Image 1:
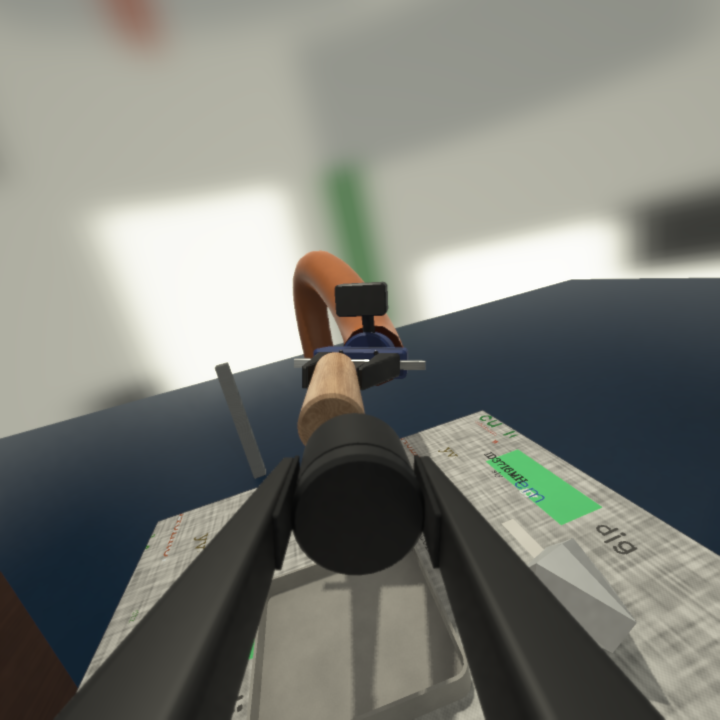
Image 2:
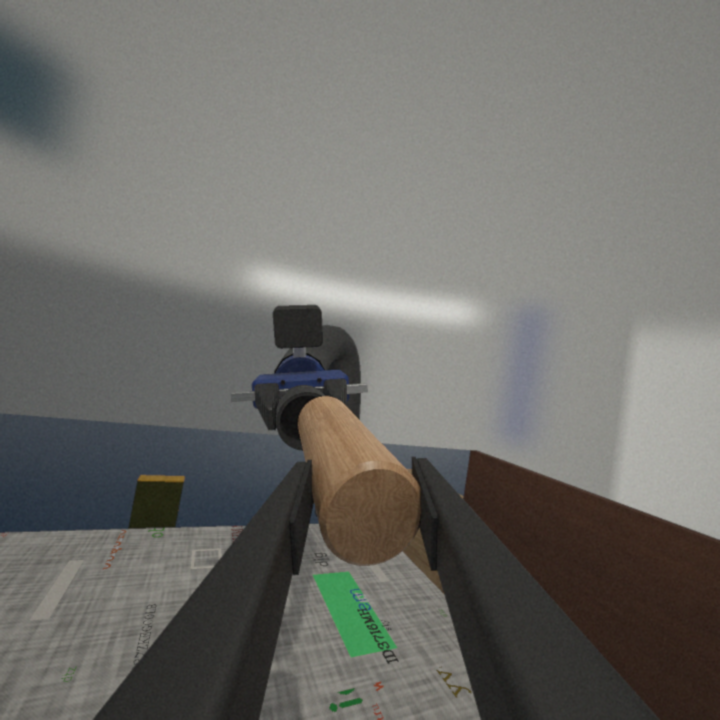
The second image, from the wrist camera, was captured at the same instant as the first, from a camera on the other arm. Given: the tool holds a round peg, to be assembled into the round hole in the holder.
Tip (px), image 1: (332,427)
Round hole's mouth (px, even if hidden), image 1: (354,461)
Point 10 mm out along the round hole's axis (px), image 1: (352,449)
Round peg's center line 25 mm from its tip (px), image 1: (333,408)
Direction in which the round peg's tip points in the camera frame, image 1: [0.06, 0.19, -0.98]
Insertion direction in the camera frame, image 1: [0.06, 0.19, -0.98]
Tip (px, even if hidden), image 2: (324,421)
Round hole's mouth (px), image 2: (306,421)
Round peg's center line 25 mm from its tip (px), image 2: (330,433)
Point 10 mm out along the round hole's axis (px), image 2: (308,425)
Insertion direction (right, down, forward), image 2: [-0.24, -0.07, 0.97]
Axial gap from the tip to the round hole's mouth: 22 mm
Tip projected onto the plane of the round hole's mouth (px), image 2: (319,413)
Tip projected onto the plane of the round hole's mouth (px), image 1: (331,451)
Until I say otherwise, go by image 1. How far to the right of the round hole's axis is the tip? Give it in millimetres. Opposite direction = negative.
-8
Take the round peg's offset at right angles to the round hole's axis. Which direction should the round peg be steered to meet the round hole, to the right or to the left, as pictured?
It should be steered to the right.
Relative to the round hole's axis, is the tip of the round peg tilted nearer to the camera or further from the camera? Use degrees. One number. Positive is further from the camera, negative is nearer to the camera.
0
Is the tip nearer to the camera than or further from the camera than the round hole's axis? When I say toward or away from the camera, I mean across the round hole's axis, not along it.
Nearer
